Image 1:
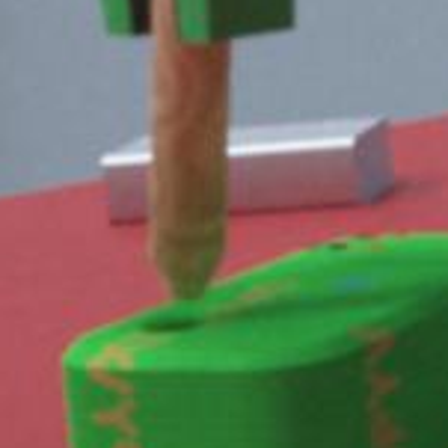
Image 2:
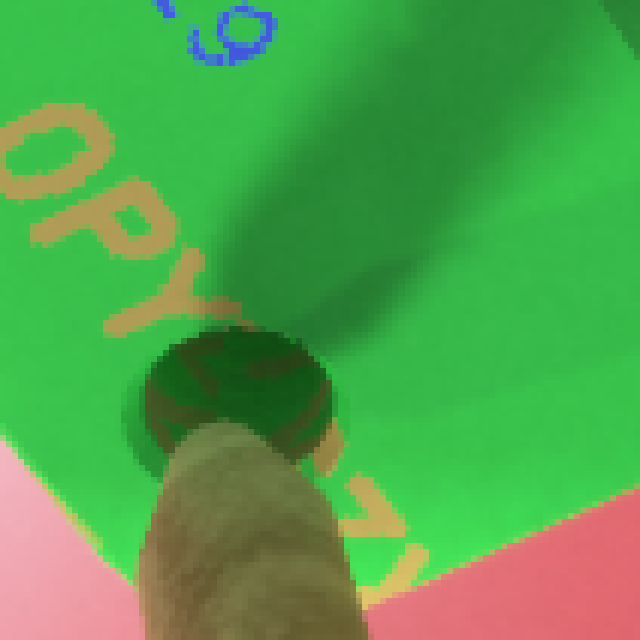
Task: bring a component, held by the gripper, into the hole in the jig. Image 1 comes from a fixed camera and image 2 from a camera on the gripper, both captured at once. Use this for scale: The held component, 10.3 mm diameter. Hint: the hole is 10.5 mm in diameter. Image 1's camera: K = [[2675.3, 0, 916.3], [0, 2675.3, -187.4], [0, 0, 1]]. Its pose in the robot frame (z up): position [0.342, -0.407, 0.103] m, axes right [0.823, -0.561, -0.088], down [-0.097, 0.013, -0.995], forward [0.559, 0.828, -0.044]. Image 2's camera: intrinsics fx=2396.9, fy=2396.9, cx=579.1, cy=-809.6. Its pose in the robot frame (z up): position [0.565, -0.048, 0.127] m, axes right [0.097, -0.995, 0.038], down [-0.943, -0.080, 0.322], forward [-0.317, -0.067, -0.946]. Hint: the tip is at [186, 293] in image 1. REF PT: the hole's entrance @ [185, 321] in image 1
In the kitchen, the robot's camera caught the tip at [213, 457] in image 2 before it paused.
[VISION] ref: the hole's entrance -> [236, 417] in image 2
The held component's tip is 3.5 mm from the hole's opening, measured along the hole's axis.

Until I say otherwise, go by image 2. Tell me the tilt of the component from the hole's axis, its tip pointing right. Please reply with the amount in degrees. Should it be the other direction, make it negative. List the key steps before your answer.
Tip at [213, 457]
10 mm back along its center line: [252, 618]
If it were straight, that would be at [192, 626]
The difference has a component of 59.1 px right
At about 20.63 px/mm, that's 59.1 / 20.63 = 2.9 mm
Its tail end leans asin(2.9 / 10) = 17° that way, so its tip points left
=> -17

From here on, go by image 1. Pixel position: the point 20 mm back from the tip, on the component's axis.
[189, 160]

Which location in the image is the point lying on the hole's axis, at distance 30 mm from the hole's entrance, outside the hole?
[163, 106]

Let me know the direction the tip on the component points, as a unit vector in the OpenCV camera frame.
[-0.09, 0.96, 0.27]

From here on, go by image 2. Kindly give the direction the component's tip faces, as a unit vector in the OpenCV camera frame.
[-0.32, -0.31, 0.89]

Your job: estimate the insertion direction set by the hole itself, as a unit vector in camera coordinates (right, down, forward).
[-0.04, -0.32, 0.95]

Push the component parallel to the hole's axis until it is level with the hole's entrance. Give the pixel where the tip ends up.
[220, 403]

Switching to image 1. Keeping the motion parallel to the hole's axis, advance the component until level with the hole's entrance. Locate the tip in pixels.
[189, 319]
